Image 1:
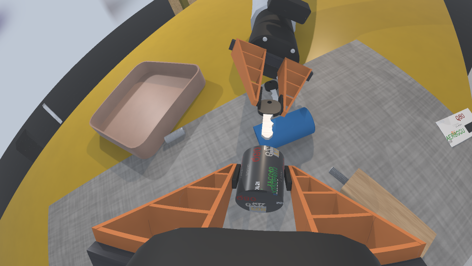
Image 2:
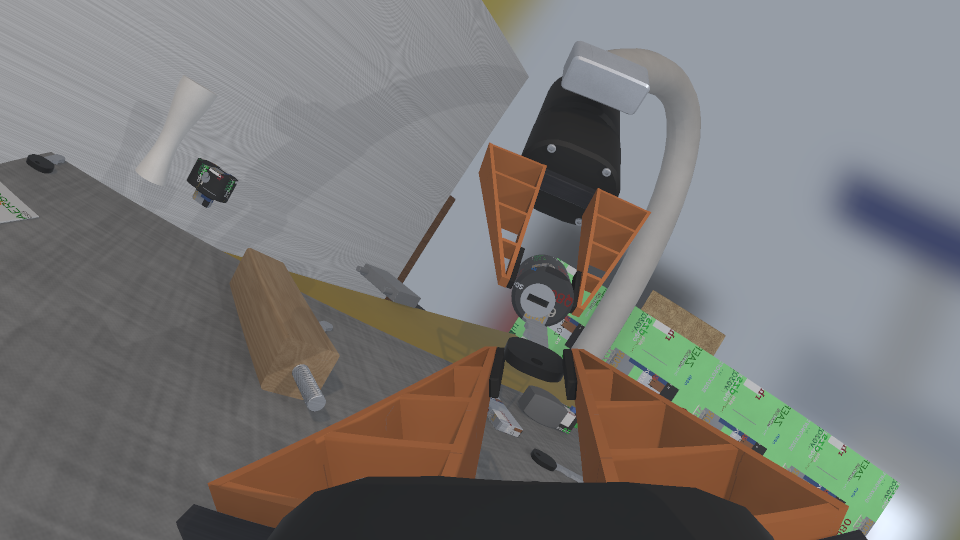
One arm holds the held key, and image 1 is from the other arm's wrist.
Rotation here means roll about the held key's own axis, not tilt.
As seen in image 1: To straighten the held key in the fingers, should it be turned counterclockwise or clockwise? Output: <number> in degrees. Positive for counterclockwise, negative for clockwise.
-22.3
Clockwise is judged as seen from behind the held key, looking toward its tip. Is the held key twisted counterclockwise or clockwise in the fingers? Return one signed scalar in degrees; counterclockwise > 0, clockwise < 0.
-22.3
